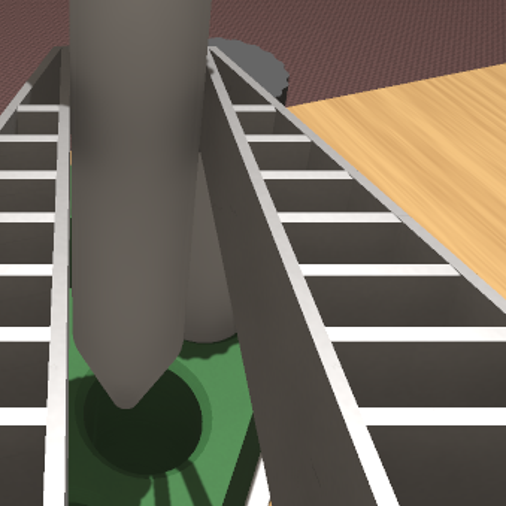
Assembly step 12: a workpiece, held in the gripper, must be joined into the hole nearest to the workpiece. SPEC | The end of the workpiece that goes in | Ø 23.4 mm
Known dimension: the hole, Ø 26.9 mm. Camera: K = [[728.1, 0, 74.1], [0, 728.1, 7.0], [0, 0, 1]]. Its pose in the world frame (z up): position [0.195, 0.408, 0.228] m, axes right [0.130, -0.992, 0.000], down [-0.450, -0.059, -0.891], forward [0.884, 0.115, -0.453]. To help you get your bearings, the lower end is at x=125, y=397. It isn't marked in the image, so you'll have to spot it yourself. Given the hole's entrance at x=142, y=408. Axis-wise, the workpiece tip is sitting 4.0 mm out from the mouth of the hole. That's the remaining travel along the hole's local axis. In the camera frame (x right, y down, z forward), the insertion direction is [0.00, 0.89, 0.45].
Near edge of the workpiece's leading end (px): x=124, y=409
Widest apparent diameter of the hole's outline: 122 px
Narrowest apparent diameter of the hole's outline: 110 px
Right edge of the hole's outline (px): x=203, y=415
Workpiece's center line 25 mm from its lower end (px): x=128, y=316
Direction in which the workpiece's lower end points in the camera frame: [0.01, 0.90, 0.43]
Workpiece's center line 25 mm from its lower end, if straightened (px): x=129, y=318
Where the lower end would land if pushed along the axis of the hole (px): x=124, y=408
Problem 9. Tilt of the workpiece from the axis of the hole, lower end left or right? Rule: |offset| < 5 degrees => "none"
none
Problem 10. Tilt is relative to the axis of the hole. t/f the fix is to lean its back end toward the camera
true
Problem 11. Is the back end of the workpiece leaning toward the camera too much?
No
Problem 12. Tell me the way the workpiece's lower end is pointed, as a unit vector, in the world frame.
[-0.03, -0.01, -1.00]
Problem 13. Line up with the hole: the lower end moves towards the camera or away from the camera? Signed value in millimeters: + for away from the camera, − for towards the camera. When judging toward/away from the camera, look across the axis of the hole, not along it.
1
